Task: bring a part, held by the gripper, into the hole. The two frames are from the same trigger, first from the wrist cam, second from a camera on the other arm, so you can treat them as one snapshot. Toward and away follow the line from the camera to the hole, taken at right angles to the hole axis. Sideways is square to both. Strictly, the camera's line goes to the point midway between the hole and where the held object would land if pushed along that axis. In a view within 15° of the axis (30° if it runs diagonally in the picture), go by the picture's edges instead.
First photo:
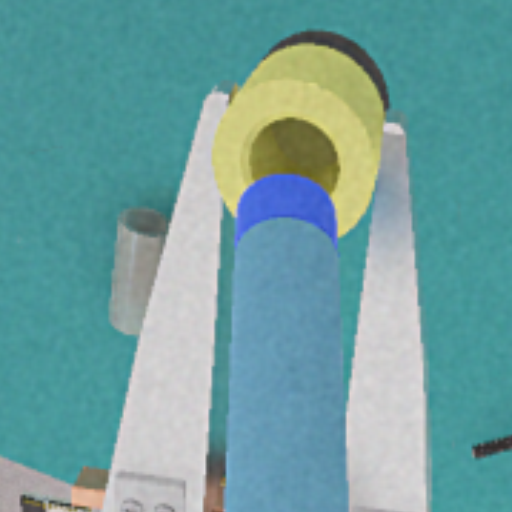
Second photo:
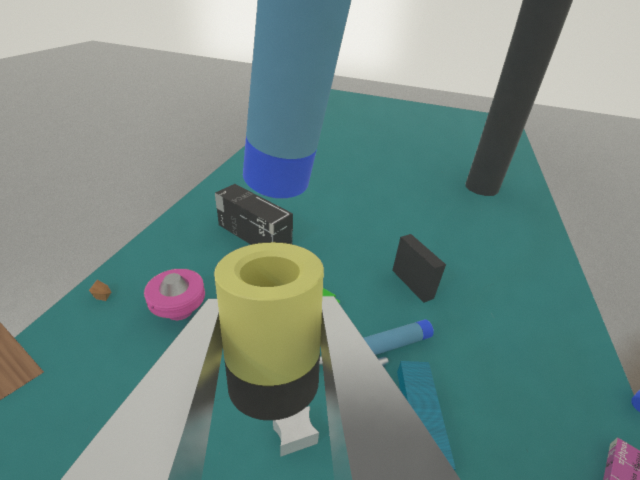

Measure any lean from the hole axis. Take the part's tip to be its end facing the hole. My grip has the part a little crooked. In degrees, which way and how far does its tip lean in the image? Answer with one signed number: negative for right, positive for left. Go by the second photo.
8.3°
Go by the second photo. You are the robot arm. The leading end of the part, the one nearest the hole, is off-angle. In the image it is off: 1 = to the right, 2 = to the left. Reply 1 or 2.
2
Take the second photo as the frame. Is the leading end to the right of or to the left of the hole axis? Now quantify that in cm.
0.24 cm right
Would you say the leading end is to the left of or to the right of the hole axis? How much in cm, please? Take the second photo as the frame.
0.24 cm right
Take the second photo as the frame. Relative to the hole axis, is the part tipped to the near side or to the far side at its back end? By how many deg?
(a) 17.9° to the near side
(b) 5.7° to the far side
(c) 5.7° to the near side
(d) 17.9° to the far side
a
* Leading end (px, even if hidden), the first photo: (286, 214)
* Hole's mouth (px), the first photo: (293, 167)
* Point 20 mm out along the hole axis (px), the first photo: (279, 199)
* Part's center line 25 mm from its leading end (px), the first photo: (286, 309)
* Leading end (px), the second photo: (275, 180)
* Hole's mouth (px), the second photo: (269, 267)
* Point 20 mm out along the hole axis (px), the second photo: (267, 206)
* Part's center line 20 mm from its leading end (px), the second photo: (286, 111)
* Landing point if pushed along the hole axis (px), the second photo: (277, 266)
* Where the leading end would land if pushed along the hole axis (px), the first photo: (305, 168)
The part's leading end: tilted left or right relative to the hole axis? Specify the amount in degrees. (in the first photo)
14.0° left
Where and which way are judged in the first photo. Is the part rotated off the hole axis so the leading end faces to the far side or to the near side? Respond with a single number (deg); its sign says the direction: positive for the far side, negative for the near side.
-14.0
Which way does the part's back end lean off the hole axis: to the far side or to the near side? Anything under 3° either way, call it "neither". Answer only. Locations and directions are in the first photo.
Far side
